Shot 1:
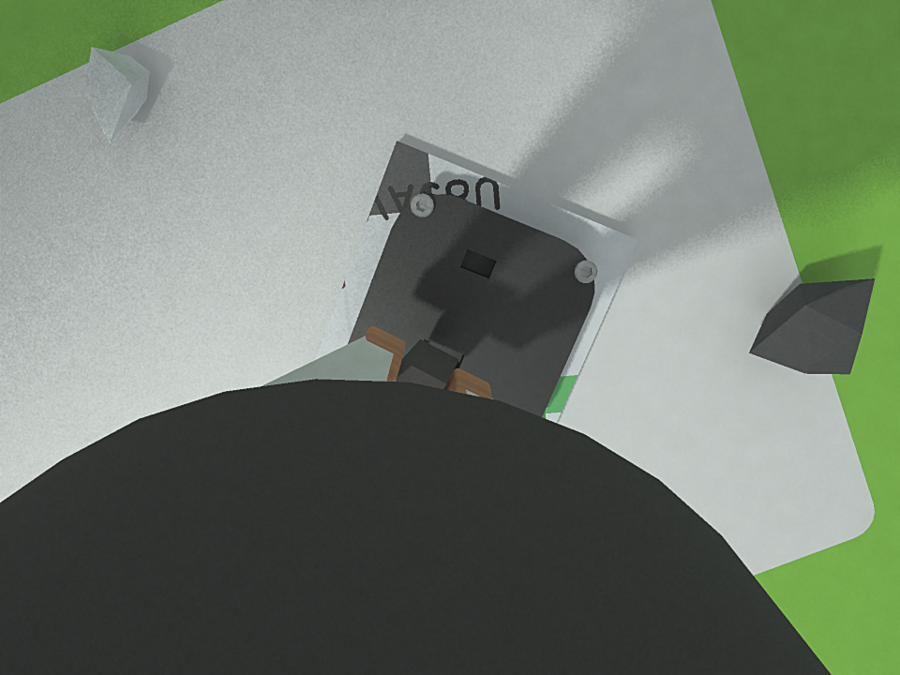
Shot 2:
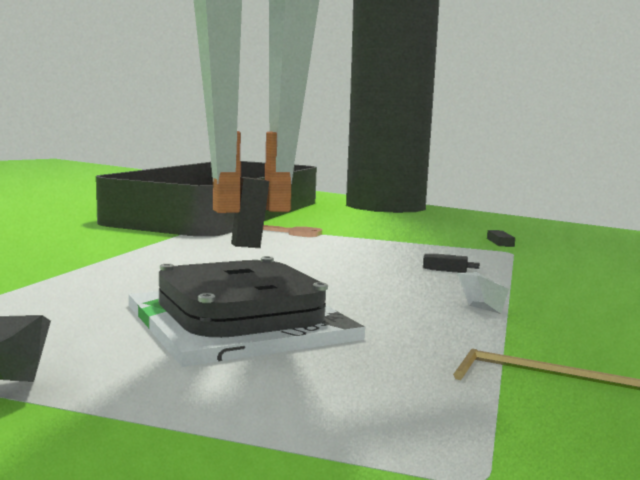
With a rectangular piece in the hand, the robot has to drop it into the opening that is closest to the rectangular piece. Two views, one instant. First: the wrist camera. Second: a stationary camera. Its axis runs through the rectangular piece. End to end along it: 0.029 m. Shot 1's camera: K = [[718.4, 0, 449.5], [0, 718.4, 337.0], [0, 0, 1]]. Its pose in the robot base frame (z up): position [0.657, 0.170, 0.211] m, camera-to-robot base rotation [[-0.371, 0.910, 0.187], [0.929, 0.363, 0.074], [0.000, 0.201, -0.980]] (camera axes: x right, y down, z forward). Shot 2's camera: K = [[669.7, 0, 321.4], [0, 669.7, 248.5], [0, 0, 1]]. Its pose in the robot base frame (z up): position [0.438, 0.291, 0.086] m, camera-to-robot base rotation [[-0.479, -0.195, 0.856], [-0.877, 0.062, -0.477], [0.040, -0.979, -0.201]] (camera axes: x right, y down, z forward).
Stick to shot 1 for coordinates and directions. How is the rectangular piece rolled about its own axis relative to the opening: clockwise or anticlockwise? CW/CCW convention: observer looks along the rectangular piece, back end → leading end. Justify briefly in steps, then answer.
Across its leading end, its midline runs from (414, 350) to (453, 370)
Matched to the opening, that would run from (413, 352) to (453, 368)
So it's rolled about 5° clockwise
Answer: Clockwise
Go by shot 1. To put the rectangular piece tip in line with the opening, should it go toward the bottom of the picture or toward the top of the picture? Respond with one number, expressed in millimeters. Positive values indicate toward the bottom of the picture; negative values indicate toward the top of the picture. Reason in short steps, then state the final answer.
Leading end at (433, 360), opening at (439, 359)
Gap along the axis ≈ 11.3 mm
Pushed straight in, it lands at (434, 350)
Its miss has a component of 8.3 px toward the top of the picture
Scale that way ≈ 3.51 px/mm
Offset = 8.3 / 3.51 = 2.4 mm
Answer: 2.4
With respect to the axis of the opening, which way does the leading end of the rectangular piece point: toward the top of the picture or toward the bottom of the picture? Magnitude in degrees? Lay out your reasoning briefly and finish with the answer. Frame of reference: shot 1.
Leading end at (433, 360)
20 mm back along its center line: (422, 376)
If it were straight, that would be at (431, 380)
The difference has a component of 3.7 px toward the top of the picture
At about 4.13 px/mm, that's 3.7 / 4.13 = 0.9 mm
Its back end leans asin(0.9 / 20) = 3° that way, so its leading end points toward the bottom of the picture
Answer: Down, 3°
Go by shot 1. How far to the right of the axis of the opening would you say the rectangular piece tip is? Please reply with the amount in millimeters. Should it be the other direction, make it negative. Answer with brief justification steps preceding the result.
Leading end at (433, 360), opening at (439, 359)
Gap along the axis ≈ 11.3 mm
Pushed straight in, it lands at (434, 350)
Its miss has a component of 4.9 px to the left
Scale that way ≈ 3.61 px/mm
Offset = 4.9 / 3.61 = 1.4 mm
Answer: -1.4
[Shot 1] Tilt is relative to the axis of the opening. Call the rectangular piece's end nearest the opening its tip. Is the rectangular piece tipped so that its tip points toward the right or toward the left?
Its tip points toward the right.
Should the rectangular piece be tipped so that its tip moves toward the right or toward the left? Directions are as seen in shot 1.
Its tip should move toward the left.
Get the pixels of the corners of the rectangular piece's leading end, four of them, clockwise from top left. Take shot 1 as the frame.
(420, 339), (458, 359), (447, 381), (408, 361)
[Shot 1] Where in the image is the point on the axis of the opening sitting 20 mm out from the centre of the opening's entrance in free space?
(438, 377)
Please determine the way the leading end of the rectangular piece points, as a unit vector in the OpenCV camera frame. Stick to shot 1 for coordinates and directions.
[0.11, -0.16, 0.98]
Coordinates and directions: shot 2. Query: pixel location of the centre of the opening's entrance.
(239, 271)
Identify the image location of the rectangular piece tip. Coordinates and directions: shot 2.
(245, 246)
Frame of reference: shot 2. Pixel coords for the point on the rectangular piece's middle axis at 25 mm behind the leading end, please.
(253, 188)
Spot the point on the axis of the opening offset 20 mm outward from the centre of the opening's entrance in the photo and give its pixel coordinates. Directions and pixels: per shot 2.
(239, 225)
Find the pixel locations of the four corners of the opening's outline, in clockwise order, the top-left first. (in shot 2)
(222, 270), (248, 268), (255, 272), (229, 274)
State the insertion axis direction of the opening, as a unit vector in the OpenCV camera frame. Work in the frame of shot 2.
[-0.04, 0.98, 0.20]
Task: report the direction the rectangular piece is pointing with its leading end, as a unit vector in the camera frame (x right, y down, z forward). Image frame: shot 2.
[-0.14, 0.98, 0.15]
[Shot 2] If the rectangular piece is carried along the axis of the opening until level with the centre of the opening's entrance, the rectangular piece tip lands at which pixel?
(245, 271)
